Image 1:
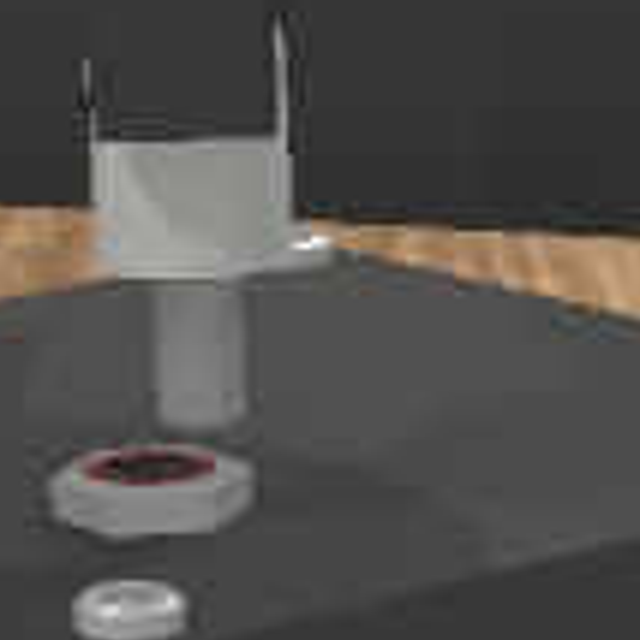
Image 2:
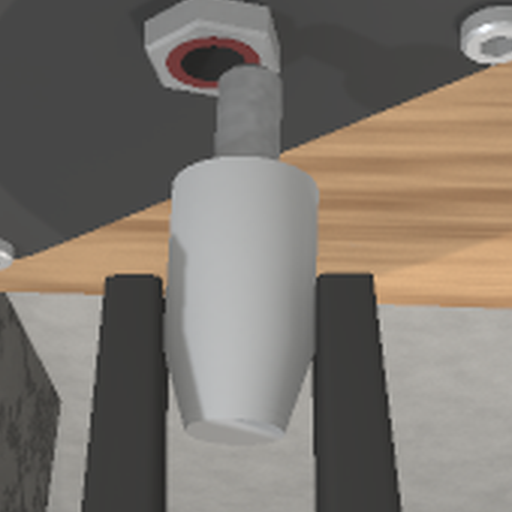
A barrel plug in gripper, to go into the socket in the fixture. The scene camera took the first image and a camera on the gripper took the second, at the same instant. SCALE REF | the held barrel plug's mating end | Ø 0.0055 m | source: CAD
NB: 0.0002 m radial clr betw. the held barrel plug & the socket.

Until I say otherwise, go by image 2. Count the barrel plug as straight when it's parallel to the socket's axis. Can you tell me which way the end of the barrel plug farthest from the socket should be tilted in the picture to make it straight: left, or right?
Right
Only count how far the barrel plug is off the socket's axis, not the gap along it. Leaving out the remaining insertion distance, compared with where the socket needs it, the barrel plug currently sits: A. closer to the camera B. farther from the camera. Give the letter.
A
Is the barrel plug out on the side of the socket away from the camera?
No
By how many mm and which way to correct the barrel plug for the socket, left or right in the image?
3 mm left
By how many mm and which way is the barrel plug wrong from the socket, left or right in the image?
3 mm right
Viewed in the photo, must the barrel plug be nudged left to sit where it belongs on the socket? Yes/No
Yes
